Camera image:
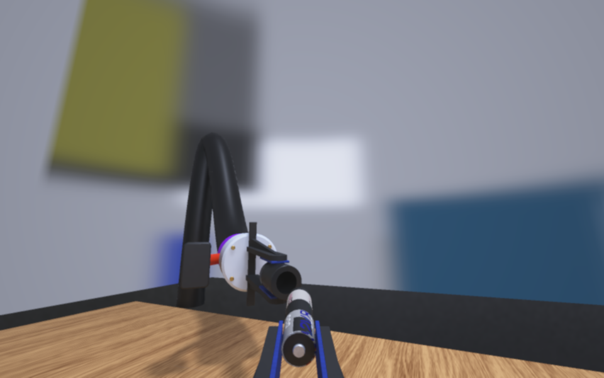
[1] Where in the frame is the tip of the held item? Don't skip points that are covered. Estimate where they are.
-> (299, 299)
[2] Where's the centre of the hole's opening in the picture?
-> (286, 282)
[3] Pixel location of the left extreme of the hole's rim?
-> (276, 283)
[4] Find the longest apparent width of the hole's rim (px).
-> 23 px
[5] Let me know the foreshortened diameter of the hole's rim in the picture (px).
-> 20 px
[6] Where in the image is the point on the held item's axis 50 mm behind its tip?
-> (298, 349)
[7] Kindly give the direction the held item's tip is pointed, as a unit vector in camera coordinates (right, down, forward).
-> [-0.01, 0.05, 1.00]
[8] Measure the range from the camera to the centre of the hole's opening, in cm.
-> 18.0 cm
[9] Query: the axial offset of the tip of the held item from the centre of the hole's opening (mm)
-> 21.7 mm
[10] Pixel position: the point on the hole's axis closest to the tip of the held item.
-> (298, 289)
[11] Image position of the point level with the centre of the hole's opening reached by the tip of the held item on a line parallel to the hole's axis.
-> (287, 291)
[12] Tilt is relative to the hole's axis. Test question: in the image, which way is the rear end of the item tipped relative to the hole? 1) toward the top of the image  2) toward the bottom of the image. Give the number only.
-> 2
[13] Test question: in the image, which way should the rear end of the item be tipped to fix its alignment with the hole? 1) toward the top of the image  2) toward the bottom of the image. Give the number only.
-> 1
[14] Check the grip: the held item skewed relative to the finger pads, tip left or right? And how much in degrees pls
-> 0°
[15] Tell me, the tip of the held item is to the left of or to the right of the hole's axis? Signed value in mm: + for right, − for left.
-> 0.8
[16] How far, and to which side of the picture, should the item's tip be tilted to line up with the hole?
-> 22° to the left
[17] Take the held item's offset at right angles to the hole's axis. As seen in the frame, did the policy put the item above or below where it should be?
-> Below
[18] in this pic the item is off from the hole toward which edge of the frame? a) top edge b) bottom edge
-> b
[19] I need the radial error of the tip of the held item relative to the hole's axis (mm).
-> 5.7 mm
